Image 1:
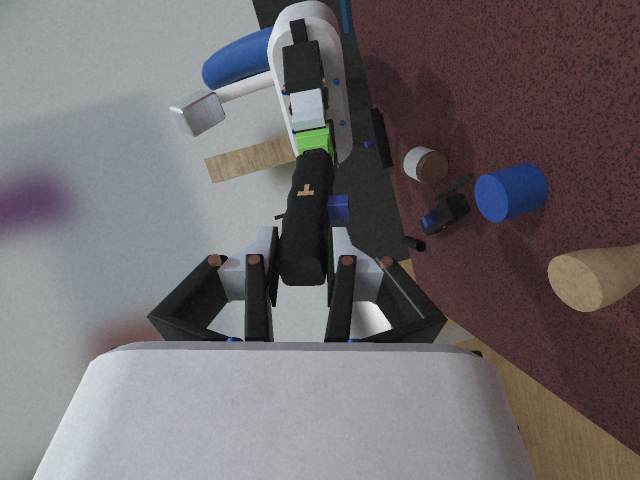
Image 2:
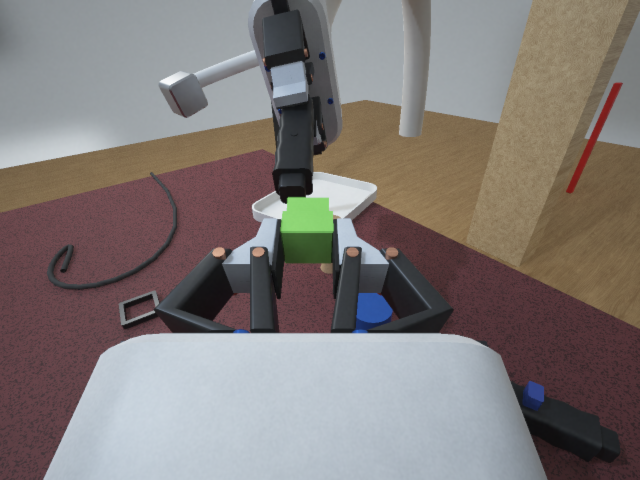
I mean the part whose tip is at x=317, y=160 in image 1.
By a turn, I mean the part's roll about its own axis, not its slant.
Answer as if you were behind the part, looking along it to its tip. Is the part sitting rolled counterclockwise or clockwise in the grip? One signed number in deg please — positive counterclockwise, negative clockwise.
10
